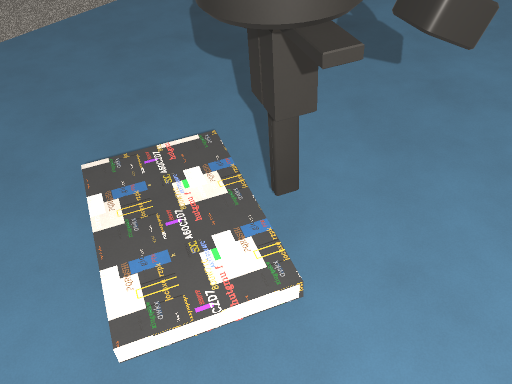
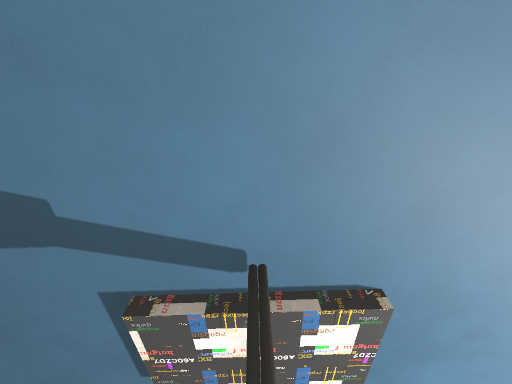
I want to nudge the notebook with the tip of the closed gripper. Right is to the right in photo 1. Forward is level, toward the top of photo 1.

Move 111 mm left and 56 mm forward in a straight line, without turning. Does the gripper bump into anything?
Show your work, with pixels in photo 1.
Path of the gripper's tip: [285, 189] to [109, 139]
Height above the table: 6 mm to 6 mm
After 19 mm, a finger hits the notebook at [240, 174].
Answer: Yes
